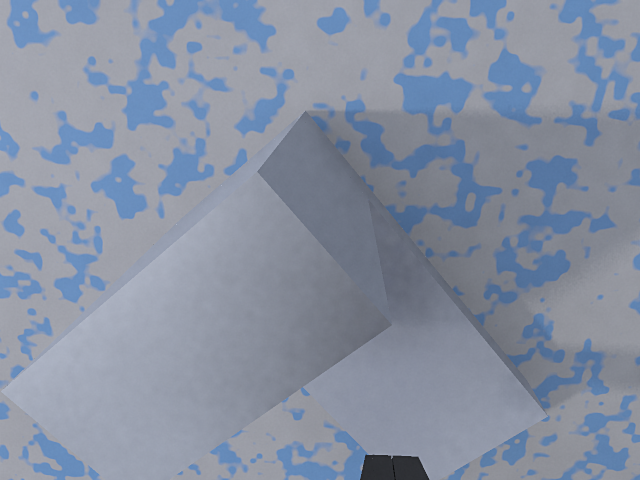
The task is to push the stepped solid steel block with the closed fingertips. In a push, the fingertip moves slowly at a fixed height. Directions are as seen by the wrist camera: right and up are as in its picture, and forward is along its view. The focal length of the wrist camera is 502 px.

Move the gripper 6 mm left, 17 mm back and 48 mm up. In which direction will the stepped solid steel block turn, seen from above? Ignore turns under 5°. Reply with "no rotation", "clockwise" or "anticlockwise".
anticlockwise

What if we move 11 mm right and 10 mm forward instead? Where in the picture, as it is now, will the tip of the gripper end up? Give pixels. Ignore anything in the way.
(440, 451)

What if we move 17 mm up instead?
(390, 376)
